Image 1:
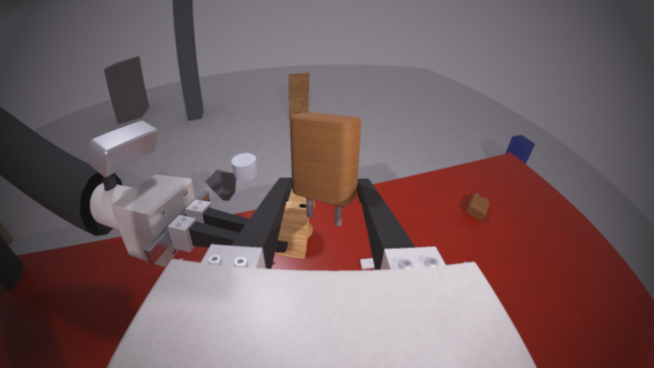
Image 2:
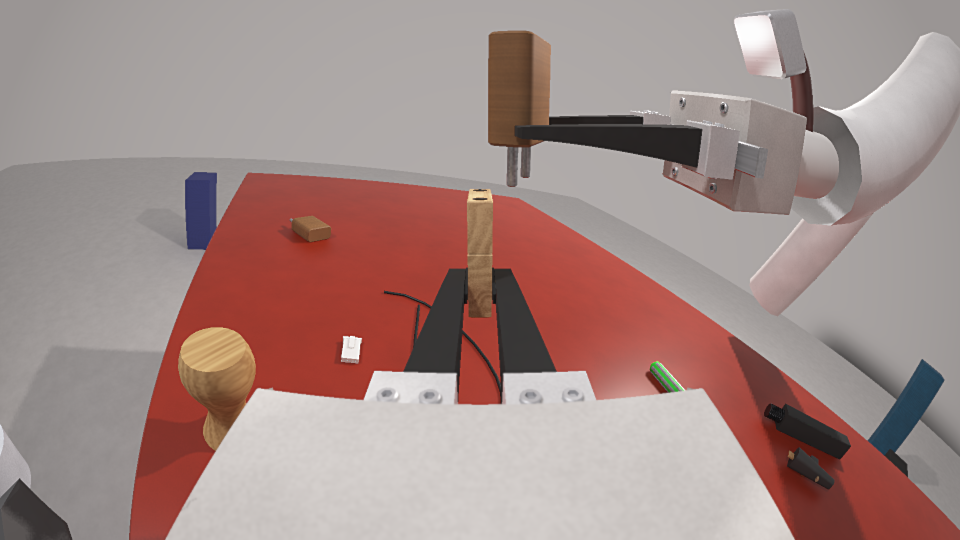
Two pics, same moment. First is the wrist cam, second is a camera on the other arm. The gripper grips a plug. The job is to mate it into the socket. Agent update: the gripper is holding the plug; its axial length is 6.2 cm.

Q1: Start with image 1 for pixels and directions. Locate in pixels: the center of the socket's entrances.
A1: [289, 203]
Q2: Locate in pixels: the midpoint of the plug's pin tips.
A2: [323, 220]
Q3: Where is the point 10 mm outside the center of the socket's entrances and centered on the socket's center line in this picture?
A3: [289, 190]
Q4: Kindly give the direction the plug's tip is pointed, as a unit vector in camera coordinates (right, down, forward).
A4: [-0.02, 0.91, 0.41]
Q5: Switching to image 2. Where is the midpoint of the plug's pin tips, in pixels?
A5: [518, 181]
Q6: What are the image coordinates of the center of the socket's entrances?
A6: [480, 194]
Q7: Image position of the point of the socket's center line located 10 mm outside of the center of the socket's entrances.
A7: [480, 167]
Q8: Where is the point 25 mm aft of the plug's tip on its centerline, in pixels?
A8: [520, 123]
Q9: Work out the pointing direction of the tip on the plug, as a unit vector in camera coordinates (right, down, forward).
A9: [0.00, 0.89, 0.45]
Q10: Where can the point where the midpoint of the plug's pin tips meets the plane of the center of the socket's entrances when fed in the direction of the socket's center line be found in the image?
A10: [518, 185]
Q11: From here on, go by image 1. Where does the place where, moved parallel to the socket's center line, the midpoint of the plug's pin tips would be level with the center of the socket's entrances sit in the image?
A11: [323, 222]
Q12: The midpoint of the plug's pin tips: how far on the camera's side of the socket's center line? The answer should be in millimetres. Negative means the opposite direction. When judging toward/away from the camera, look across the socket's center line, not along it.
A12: 19.5
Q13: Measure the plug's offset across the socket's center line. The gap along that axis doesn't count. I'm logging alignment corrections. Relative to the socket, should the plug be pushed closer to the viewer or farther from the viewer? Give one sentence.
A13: It should be pushed farther from the viewer.
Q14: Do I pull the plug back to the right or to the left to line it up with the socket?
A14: left
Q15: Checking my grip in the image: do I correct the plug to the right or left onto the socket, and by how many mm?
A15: Left, 22.5 mm
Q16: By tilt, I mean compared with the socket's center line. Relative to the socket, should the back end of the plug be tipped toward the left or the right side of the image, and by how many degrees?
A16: Toward the right side, 5.4 degrees
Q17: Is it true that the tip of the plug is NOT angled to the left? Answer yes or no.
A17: yes
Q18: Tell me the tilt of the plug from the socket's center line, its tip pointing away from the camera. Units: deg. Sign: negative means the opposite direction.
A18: -0.6
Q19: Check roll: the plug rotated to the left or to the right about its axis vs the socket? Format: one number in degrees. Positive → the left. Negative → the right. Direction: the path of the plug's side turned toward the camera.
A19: 23.4
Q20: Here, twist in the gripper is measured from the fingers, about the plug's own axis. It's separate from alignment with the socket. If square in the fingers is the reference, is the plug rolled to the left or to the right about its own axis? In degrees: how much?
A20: Left, 28.4°
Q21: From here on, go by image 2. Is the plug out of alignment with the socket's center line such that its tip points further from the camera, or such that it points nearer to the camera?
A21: Further
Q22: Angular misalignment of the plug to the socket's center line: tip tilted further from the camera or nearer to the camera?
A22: Further
